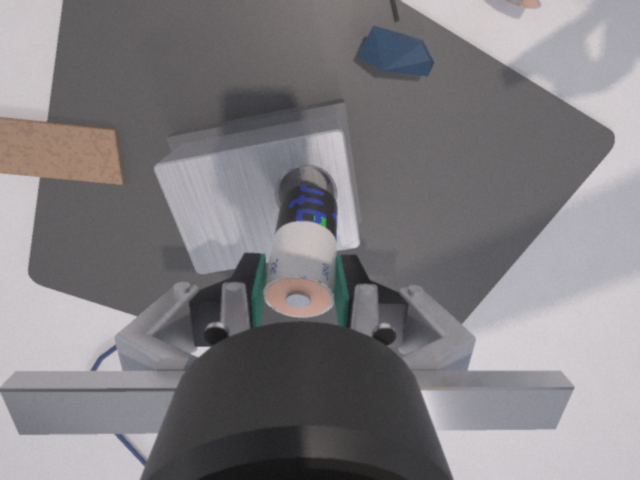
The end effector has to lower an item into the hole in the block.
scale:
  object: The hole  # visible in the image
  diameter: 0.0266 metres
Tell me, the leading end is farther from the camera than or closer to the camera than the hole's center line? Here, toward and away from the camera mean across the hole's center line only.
Farther

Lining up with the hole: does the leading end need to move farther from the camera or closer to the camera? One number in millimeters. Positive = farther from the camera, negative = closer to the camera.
-2.8

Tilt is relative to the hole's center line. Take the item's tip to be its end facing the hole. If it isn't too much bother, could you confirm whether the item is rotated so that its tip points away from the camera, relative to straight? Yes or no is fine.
No

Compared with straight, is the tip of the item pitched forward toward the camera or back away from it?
The tip is pitched forward toward the camera.

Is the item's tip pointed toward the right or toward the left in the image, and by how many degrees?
Toward the right, 4°

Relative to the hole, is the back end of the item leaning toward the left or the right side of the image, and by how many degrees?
Toward the left side, 4 degrees

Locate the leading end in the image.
(309, 207)

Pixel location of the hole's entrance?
(306, 194)

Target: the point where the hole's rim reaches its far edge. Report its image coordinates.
(306, 220)

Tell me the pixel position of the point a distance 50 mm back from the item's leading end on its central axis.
(298, 298)

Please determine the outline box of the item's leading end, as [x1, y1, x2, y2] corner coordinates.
[281, 184, 337, 227]

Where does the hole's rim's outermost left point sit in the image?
(277, 194)

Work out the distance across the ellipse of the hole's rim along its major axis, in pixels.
56 px

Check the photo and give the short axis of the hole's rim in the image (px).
52 px

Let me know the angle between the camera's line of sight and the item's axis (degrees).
41°

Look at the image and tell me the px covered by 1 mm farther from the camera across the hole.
2.0

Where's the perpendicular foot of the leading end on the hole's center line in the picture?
(306, 201)

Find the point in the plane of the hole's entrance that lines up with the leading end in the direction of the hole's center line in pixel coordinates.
(309, 200)

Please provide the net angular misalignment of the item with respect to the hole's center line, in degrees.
18°
